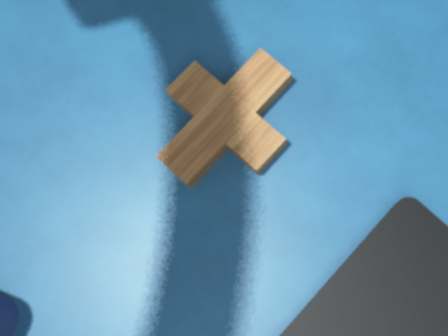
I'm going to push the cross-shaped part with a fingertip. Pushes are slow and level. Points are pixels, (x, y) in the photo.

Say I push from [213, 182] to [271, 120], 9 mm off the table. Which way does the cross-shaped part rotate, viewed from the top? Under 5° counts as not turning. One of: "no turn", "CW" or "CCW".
CCW
